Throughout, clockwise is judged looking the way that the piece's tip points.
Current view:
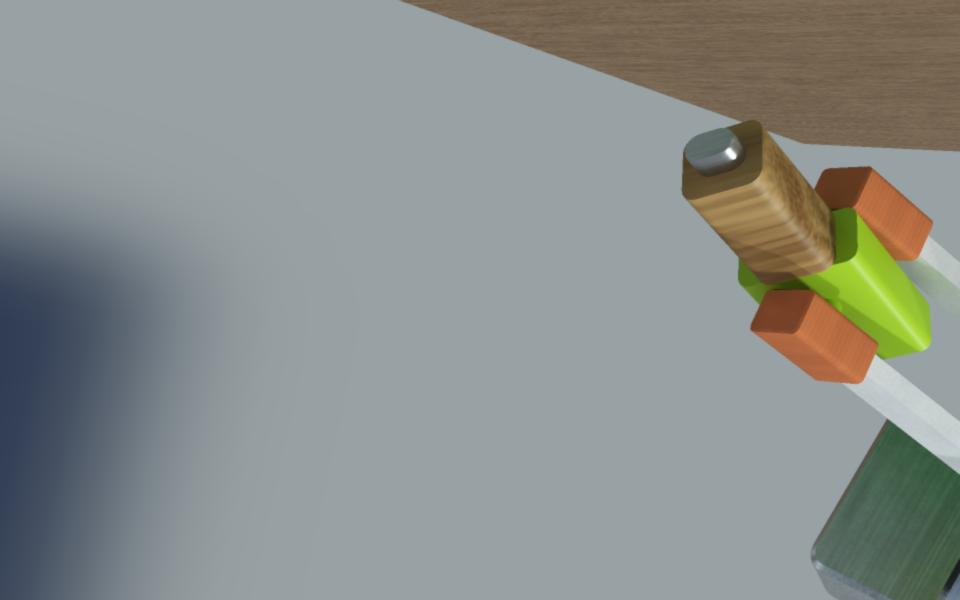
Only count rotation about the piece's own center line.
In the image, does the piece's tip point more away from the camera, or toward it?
toward

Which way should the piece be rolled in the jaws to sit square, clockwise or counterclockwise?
counterclockwise
